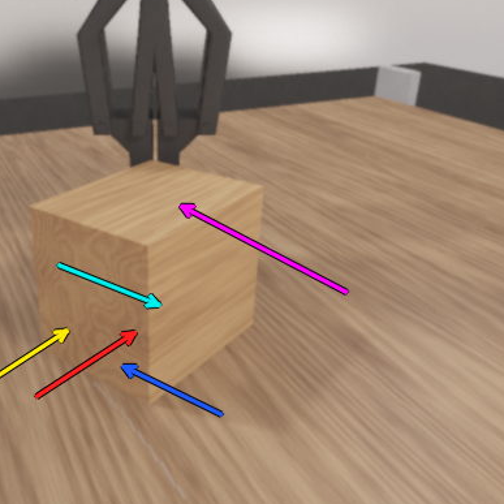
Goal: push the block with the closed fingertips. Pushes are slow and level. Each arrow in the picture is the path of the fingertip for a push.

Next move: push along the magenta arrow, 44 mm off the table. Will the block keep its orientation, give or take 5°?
No.
